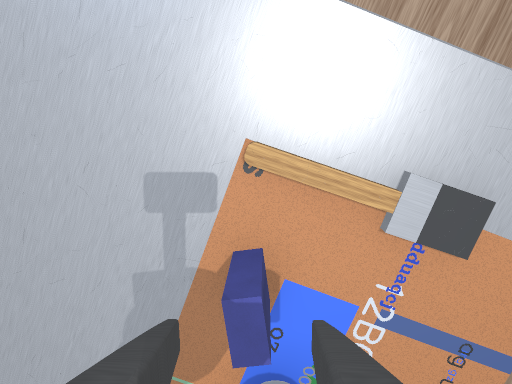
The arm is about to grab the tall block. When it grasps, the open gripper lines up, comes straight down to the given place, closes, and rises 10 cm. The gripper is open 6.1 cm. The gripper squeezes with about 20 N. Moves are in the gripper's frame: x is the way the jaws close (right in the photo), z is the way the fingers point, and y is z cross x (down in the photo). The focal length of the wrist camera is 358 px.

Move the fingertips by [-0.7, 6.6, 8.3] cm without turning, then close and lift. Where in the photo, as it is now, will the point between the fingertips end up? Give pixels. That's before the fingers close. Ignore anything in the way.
[243, 347]

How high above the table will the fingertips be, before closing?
5.5 cm

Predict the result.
It's held firmly, and lifts cleanly.

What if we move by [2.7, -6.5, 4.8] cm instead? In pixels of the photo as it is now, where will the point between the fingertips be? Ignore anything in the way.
[298, 177]

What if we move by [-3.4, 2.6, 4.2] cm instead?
[193, 332]

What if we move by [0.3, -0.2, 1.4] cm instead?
[252, 314]
